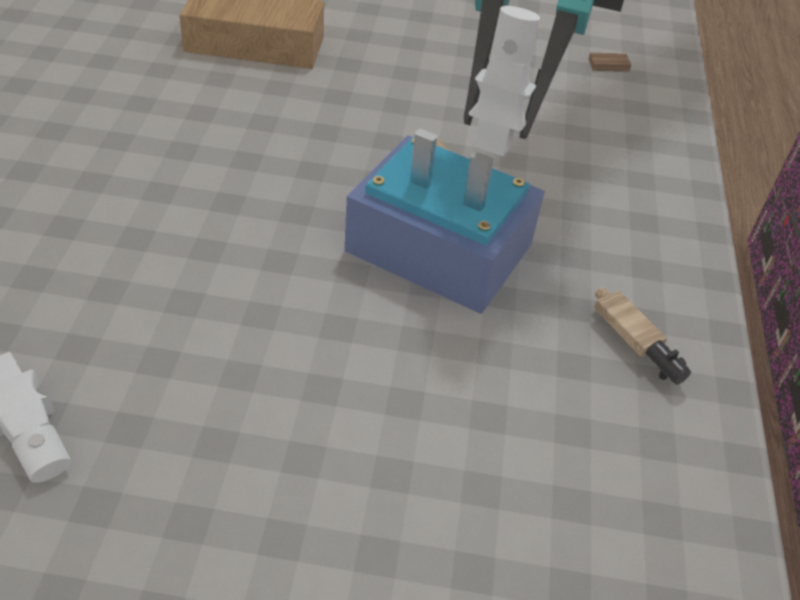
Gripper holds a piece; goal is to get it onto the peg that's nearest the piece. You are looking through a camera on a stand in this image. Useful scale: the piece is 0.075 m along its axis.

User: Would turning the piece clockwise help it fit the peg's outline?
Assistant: Yes.
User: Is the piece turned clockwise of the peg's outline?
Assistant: No.
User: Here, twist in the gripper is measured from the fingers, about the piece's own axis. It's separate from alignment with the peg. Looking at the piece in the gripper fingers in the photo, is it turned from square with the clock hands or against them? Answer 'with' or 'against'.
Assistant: with
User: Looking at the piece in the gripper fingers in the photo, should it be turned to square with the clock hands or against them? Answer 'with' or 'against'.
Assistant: against
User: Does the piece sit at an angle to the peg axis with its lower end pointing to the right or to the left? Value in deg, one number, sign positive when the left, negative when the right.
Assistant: 1
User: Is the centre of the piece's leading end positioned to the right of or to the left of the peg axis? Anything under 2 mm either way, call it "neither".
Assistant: Right
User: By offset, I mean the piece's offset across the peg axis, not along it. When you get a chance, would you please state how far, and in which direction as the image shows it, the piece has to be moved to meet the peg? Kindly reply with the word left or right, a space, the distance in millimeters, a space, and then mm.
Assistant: left 4.1 mm
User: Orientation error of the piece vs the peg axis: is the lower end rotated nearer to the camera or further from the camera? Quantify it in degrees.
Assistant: Nearer, 4°
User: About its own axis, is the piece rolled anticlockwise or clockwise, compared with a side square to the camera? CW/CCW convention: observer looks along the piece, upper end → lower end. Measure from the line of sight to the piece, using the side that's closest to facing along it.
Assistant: Clockwise
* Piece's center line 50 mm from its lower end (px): [510, 61]
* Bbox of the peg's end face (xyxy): [469, 150, 494, 164]
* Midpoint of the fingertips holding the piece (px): [494, 129]
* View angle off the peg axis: 53°
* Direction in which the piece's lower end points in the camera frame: [-0.11, 0.73, 0.67]
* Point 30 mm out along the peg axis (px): [490, 110]
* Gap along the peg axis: 8.3 mm
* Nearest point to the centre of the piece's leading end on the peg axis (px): [484, 144]
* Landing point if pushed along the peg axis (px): [489, 159]
